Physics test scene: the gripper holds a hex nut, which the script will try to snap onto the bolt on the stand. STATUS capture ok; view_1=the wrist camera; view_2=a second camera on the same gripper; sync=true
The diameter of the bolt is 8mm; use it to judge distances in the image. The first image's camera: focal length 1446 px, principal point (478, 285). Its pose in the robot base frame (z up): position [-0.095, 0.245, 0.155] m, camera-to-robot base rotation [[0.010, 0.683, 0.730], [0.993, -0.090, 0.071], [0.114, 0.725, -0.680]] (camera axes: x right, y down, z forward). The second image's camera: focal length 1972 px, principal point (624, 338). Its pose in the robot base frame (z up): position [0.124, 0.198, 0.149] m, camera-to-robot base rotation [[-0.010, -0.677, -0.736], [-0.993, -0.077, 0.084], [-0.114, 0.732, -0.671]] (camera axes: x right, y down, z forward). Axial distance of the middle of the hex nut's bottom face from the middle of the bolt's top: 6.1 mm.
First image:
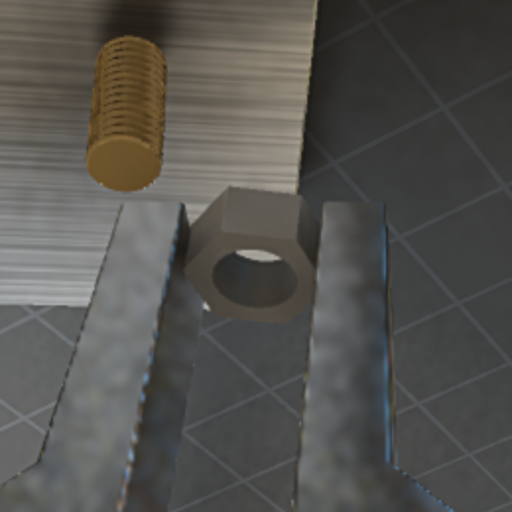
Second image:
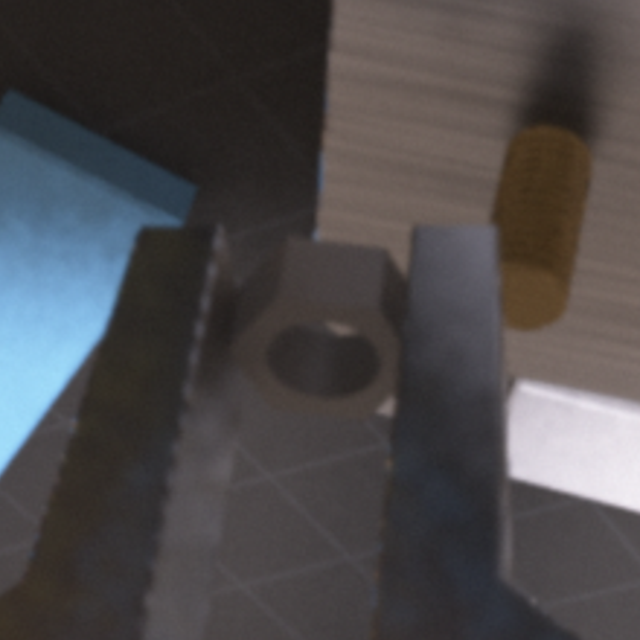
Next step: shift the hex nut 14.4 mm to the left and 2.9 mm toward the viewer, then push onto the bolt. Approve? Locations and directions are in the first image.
No. Tilt the hex nut's rear end 6 deg to the right, pivoting on its leading end. Then make that move, and guide it straight on.
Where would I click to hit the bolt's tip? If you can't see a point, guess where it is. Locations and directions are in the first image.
(123, 166)
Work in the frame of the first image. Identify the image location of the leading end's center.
(261, 232)
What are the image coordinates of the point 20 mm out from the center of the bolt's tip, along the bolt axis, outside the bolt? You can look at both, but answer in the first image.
(112, 306)
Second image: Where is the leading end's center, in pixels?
(332, 296)
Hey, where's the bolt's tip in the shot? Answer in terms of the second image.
(519, 301)
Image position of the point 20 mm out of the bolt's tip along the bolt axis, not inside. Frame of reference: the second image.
(480, 492)
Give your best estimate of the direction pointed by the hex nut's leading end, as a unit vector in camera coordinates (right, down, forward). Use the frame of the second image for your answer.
[0.00, -0.73, 0.68]
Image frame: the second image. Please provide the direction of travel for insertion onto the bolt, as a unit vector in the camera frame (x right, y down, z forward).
[0.11, -0.73, 0.67]
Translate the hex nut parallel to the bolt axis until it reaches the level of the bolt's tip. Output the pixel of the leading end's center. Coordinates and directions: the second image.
(348, 242)
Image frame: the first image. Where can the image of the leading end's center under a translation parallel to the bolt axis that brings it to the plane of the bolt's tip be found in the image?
(260, 192)
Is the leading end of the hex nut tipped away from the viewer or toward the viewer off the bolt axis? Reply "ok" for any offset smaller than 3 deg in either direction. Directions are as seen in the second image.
ok
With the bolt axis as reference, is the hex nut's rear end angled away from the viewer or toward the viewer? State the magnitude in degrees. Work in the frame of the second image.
toward, 2 deg
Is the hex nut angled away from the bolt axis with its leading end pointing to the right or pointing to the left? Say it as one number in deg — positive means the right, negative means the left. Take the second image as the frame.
-6
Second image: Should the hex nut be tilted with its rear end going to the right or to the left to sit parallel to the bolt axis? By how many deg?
left, 6 deg
